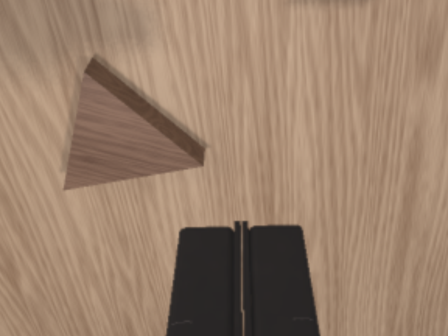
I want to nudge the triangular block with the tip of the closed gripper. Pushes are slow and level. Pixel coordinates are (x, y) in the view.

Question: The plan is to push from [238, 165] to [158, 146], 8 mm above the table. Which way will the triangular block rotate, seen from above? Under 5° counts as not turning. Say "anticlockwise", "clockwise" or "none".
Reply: none
